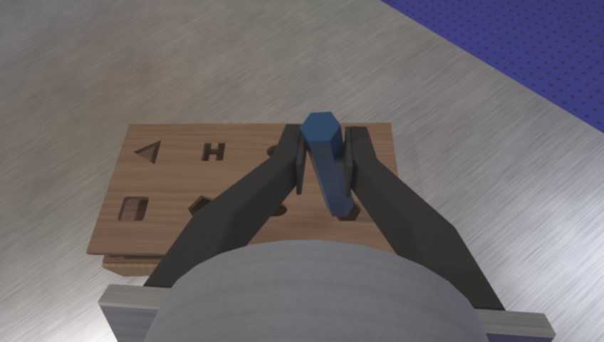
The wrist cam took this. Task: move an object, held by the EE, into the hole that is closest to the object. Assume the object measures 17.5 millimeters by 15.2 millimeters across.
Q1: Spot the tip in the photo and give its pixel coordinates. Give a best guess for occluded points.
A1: [339, 205]

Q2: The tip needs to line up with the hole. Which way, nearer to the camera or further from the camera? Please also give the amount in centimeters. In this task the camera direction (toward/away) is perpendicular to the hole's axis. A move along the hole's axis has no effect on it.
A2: Further, 0.6 cm

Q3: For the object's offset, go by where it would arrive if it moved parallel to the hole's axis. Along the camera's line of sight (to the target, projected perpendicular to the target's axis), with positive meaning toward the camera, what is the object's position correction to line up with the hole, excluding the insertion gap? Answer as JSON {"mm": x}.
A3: {"mm": -6}

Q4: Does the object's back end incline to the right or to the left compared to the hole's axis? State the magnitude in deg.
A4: Left, 8°

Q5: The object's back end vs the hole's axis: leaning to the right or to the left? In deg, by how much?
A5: Left, 8°

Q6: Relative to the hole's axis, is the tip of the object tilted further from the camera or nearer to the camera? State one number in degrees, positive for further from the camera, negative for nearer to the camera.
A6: 4

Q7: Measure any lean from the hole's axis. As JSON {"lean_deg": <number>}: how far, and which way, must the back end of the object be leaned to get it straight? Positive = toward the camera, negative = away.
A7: {"lean_deg": -4}

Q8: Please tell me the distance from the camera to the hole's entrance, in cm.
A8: 24.2 cm

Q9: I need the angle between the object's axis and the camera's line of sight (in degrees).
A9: 23°

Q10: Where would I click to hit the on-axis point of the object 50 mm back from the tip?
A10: [330, 168]

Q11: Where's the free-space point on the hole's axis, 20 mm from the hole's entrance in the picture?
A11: [349, 195]

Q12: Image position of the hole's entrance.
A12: [346, 209]

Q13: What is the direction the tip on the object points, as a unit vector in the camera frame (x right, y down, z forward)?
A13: [0.19, 0.46, 0.87]

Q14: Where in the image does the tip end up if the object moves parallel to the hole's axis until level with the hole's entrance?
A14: [338, 215]

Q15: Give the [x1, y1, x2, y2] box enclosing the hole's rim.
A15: [332, 197, 360, 221]

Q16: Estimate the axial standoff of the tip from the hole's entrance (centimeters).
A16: 1.5 cm
